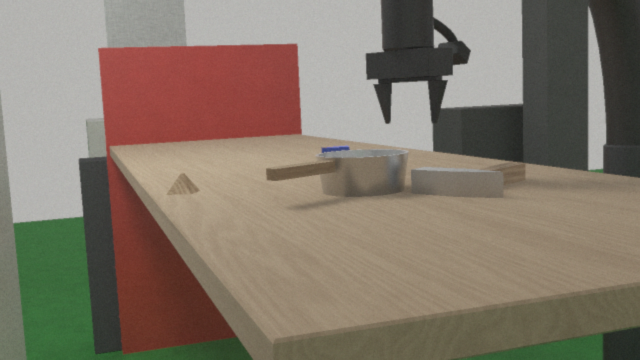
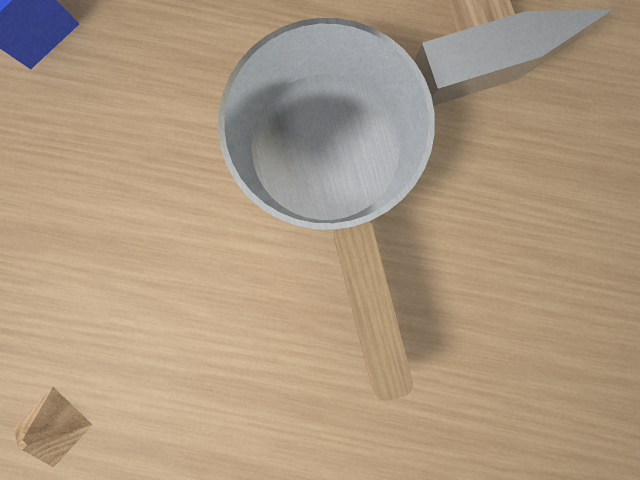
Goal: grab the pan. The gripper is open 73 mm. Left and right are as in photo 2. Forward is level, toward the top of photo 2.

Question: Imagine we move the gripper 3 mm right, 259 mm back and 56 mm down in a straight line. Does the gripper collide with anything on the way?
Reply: Yes
